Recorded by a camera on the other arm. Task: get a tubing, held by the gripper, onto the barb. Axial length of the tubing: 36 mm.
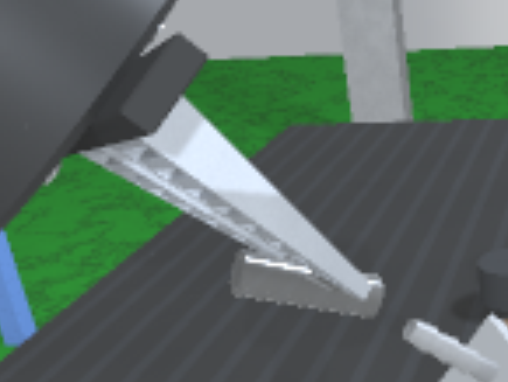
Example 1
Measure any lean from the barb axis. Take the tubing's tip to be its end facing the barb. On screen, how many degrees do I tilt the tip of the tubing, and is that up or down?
17°, down

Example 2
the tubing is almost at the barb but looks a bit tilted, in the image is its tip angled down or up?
its tip is angled up.

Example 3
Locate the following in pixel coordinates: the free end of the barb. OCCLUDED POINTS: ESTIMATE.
(409, 328)

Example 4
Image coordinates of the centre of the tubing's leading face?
(374, 296)

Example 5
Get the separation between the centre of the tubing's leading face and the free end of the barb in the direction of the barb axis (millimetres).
13.2

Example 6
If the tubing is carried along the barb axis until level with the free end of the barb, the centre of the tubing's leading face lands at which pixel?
(414, 319)
